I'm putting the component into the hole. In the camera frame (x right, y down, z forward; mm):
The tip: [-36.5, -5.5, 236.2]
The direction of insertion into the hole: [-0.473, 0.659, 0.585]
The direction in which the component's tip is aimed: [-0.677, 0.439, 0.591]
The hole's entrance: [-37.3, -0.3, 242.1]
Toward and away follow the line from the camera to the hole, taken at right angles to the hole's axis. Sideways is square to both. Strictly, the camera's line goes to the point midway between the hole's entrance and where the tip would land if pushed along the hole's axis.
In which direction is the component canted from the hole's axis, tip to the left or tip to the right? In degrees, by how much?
16° left
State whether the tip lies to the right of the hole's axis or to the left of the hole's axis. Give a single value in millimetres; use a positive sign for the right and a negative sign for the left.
-2.7
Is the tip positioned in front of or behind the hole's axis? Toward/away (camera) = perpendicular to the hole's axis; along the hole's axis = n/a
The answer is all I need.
in front
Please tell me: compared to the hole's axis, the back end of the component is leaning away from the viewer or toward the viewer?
toward
